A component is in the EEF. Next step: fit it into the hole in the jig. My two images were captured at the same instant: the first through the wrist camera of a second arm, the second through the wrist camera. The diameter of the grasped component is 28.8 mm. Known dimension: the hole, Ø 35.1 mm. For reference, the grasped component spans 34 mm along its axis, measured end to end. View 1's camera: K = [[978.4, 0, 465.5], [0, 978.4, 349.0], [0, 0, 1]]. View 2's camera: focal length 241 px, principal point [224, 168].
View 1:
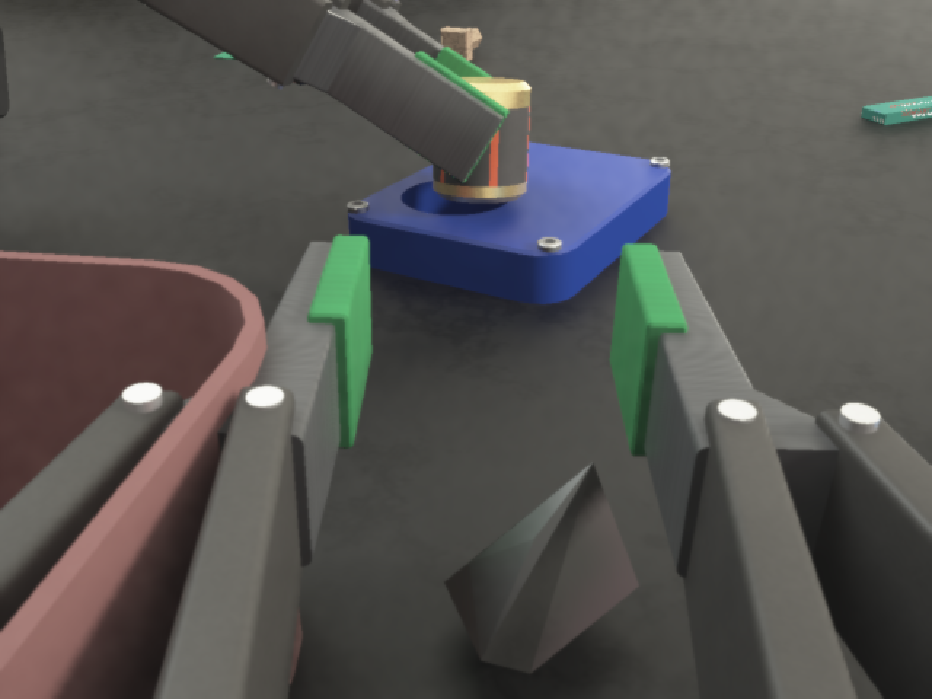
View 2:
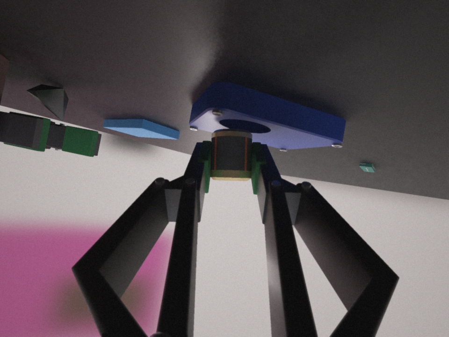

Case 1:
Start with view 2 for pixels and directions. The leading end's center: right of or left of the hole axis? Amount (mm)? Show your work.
Leading end at [231, 132], hole at [244, 126]
Gap along the axis ≈ 3.3 mm
Pushed straight in, it lands at [232, 127]
Its miss has a component of 11.6 px left
Scale that way ≈ 1.45 px/mm
Offset = 11.6 / 1.45 = 8.0 mm
Answer: left, 8.0 mm

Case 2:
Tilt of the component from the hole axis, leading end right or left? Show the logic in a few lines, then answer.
Leading end at [231, 132]
30 mm back along its center line: [230, 174]
If it were straight, that would be at [224, 173]
The difference has a component of 6.3 px right
At about 1.42 px/mm, that's 6.3 / 1.42 = 4.4 mm
Its tail end leans asin(4.4 / 30) = 8° that way, so its leading end points left
Answer: left

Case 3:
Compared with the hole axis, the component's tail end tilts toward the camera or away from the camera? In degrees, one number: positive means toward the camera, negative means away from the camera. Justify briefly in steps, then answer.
If it were straight, the component would be seen about 79° from end-on
It's seen about 80° from end-on
Its tail end leans 80 - 79 = 1° away from the camera, so its leading end points toward the camera
Answer: -1

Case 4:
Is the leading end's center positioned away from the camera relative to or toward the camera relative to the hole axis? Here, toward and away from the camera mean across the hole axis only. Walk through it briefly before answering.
View 2: leading end at [231, 132], hole at [244, 126]
View 1: leading end at [479, 195], hole at [456, 196]
Let g be the gap along the axis, d the offset away from view 2's camera, and s the offset to the right in view 2
s ≈ -8.0 mm
In view 2 it looks 5.1 mm out along the axis: 0.98 g + 0.22 d + 0.01 s = 5.1
In view 1 it looks 7.2 mm across the axis (right is positive): 0.98 d + 0.18 s = 7.2
Solving: g = 3.3 mm, d = 8.8 mm
Answer: away

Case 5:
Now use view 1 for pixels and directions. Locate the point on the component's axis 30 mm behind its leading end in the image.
[481, 95]

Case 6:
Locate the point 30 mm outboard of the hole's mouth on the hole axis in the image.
[454, 101]

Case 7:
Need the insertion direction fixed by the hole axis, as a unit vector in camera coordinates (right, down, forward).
[0.01, 0.88, 0.47]

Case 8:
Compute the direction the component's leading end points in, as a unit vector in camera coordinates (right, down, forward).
[-0.02, 0.94, 0.33]

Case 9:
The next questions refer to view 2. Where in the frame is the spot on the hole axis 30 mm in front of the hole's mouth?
[236, 170]

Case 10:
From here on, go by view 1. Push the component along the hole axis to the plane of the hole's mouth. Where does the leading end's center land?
[479, 205]
